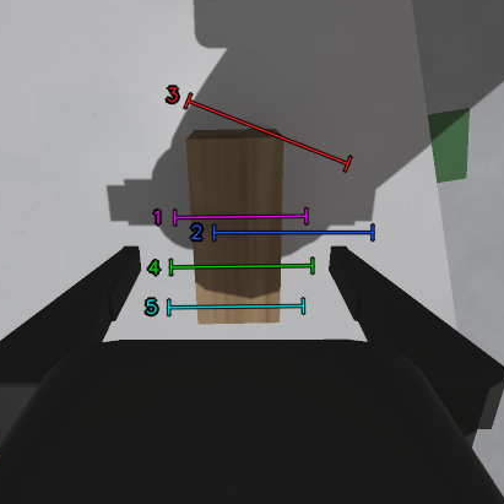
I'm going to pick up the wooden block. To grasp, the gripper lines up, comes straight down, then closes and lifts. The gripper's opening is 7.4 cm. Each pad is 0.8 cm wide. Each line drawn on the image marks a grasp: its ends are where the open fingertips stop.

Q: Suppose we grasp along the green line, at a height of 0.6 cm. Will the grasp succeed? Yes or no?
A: Yes
